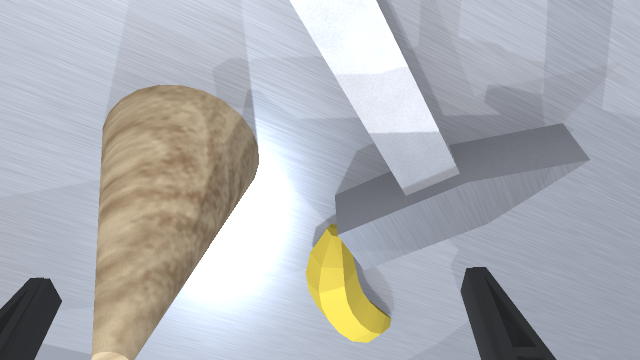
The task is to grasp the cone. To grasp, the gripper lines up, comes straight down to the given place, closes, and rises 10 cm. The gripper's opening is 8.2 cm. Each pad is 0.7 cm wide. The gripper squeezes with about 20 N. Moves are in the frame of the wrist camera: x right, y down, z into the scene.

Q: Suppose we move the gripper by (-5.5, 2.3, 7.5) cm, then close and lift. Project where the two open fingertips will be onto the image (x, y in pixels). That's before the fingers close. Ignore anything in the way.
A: (16, 306) and (248, 300)

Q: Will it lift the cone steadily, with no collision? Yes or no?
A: Yes
